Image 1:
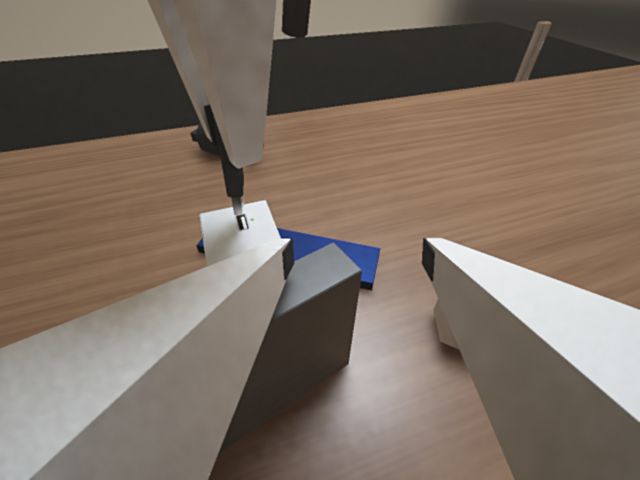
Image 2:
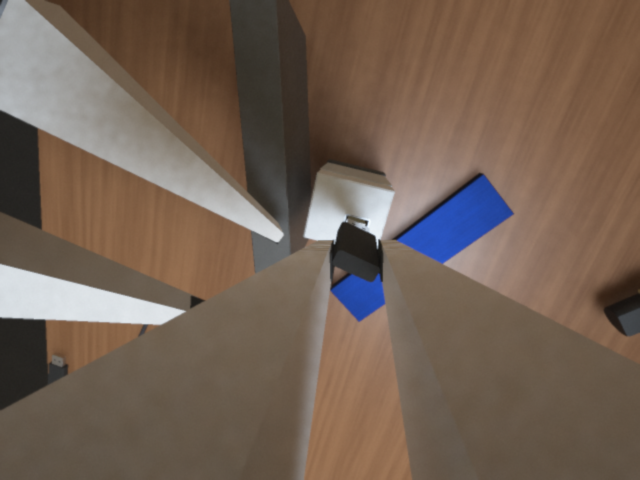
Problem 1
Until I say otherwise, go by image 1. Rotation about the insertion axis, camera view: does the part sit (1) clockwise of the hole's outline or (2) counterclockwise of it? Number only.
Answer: 1
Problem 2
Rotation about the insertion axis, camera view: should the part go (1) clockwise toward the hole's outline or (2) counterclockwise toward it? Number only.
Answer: 2
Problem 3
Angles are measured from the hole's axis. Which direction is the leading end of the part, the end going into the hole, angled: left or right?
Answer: left
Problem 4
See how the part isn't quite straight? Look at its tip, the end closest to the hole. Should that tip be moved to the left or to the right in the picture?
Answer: Right
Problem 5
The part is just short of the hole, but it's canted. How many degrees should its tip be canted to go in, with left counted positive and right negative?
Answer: -3°
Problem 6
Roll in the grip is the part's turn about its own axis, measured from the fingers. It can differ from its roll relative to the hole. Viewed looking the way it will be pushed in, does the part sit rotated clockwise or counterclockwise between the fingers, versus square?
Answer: clockwise
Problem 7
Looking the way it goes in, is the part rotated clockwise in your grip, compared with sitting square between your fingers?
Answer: Yes
